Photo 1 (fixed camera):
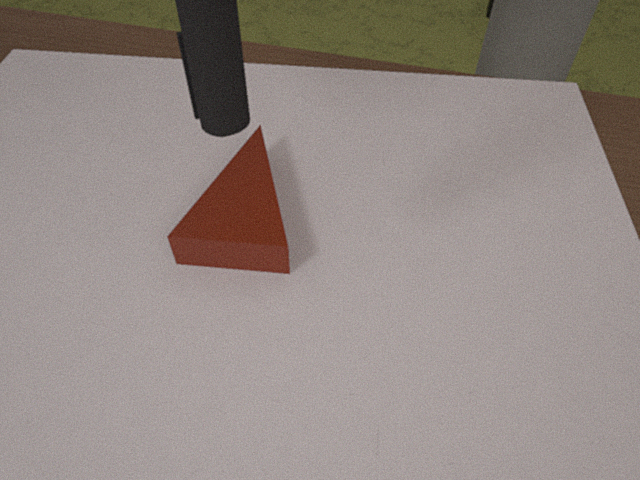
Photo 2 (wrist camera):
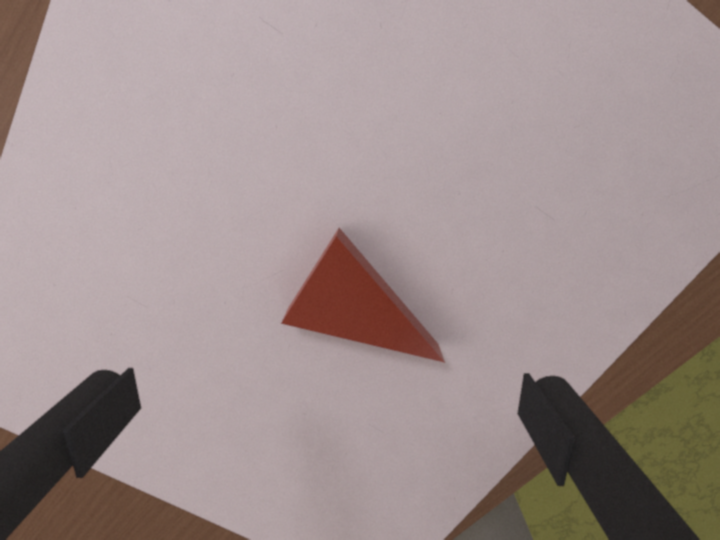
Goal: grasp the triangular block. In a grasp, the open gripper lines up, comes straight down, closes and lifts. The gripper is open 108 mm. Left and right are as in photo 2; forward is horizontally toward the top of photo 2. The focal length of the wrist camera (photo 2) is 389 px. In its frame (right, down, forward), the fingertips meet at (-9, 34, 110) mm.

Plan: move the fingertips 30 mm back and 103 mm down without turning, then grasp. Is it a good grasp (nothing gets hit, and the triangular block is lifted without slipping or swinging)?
Yes
